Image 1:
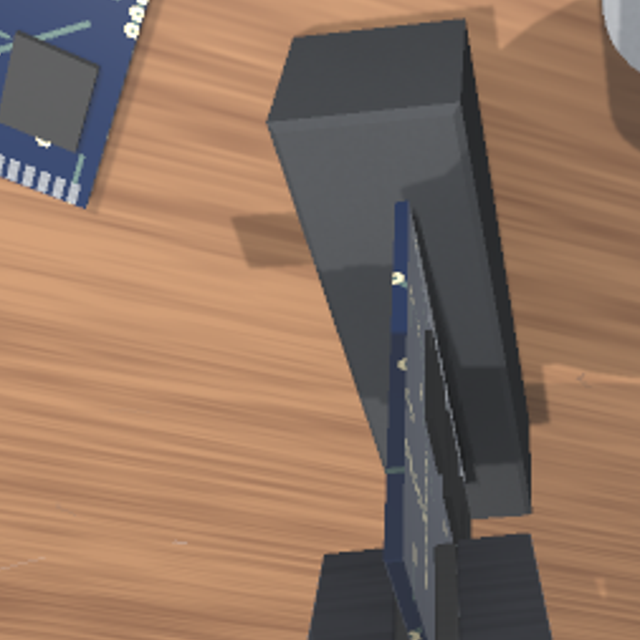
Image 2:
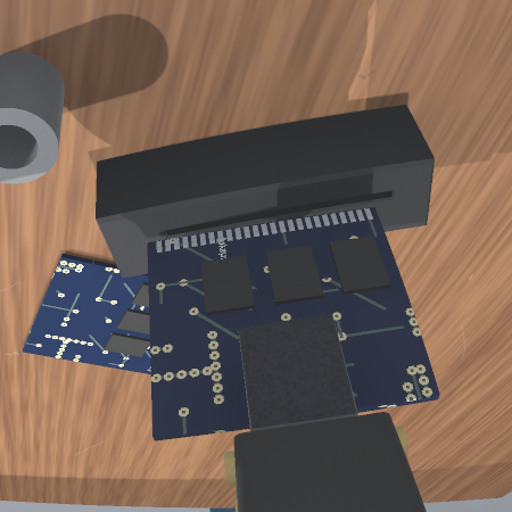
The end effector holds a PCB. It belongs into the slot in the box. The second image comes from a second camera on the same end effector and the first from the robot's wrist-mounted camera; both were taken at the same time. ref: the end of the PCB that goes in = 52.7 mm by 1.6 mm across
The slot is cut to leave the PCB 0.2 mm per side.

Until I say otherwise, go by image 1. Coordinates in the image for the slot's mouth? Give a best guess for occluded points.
[443, 371]
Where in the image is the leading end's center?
[435, 359]
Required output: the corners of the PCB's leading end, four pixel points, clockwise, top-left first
[396, 205], [409, 204], [464, 475], [454, 476]
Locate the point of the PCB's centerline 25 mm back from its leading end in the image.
[436, 507]
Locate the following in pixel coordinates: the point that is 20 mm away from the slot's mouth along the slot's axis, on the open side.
[436, 483]
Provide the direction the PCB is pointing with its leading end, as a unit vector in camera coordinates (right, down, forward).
[-0.07, -0.71, 0.70]
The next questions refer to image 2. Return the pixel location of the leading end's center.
[261, 225]
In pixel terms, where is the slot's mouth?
[280, 213]
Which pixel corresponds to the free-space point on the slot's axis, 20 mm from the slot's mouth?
[296, 282]
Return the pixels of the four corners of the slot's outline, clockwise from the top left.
[167, 231], [391, 192], [391, 198], [169, 237]
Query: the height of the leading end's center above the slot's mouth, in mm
2.4 mm
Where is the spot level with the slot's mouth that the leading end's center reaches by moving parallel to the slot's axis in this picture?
[260, 218]
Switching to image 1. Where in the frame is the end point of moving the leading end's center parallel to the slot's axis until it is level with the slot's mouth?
[435, 347]
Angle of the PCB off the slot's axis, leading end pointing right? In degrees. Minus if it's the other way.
-3
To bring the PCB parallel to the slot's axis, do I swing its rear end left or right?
Left
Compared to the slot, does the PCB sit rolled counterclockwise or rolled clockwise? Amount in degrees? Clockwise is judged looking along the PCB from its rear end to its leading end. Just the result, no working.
Clockwise, 2°
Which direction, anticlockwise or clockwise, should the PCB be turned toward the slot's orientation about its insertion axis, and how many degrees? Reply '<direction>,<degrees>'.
anticlockwise,2
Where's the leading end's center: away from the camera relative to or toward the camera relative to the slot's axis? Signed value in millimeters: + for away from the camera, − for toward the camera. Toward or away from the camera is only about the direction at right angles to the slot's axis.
-4.6
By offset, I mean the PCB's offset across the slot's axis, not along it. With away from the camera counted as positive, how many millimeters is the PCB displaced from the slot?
-4.6 mm
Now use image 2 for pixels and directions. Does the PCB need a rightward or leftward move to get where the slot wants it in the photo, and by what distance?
Rightward, 4.8 mm
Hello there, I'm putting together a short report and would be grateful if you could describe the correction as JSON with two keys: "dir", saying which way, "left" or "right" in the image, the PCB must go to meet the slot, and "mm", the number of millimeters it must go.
{"dir": "right", "mm": 4.8}
